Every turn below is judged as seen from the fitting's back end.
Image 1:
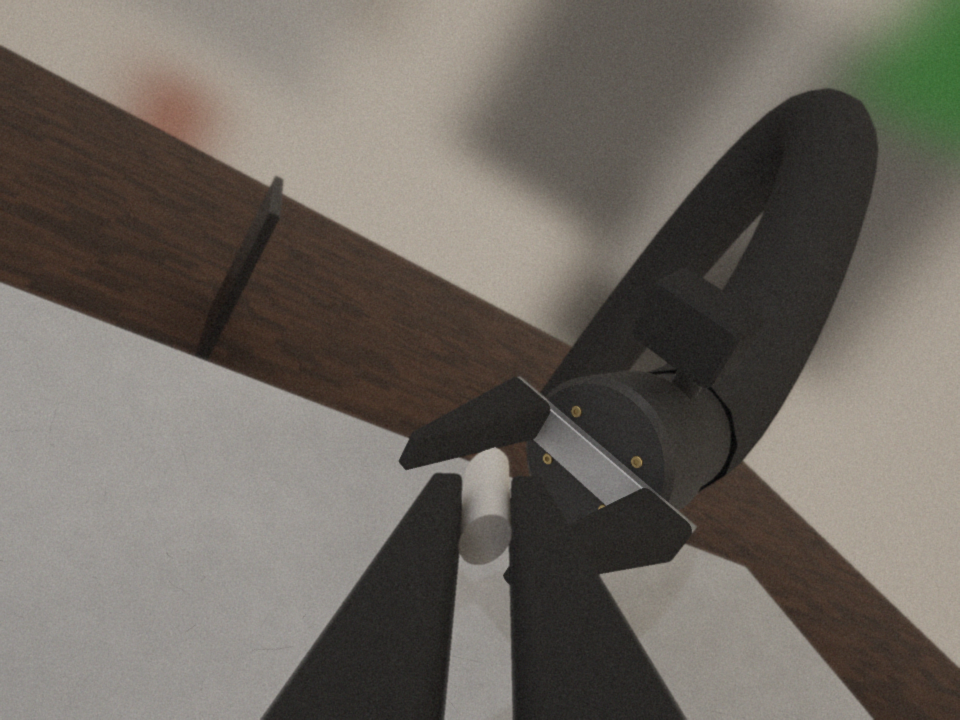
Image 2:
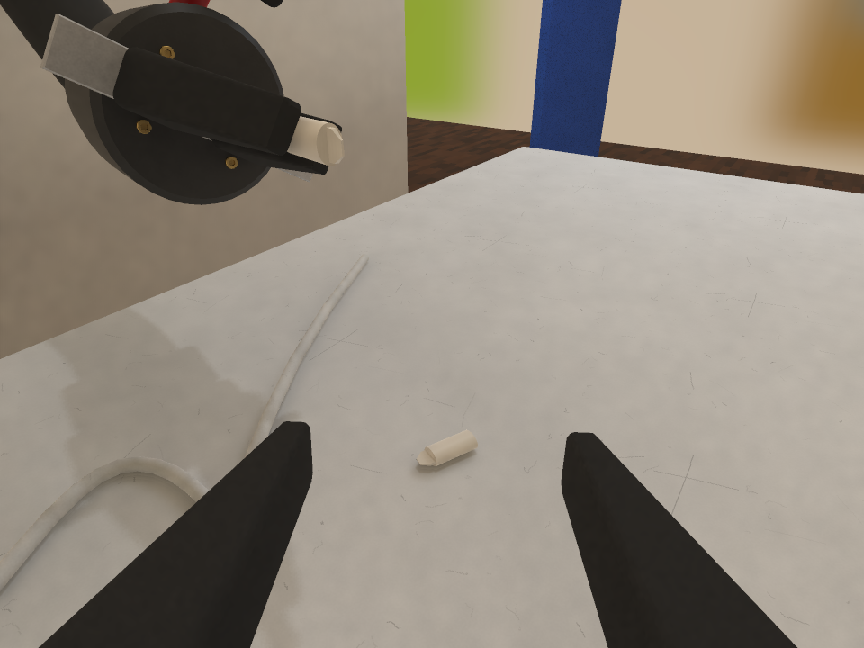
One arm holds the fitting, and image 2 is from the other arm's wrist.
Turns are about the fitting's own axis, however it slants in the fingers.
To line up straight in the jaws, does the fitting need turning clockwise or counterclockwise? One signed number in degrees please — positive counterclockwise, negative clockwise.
30

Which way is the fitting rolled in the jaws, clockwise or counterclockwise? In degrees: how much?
clockwise, 30 degrees

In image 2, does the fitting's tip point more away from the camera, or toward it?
toward
